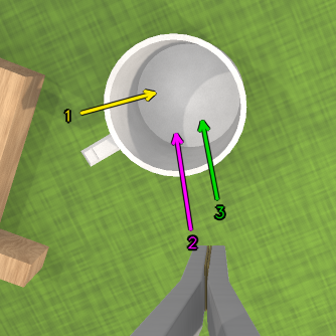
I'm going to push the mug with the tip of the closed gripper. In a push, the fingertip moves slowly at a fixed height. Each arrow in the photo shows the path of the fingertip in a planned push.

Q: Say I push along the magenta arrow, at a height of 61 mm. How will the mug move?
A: It slides along with almost no turn.
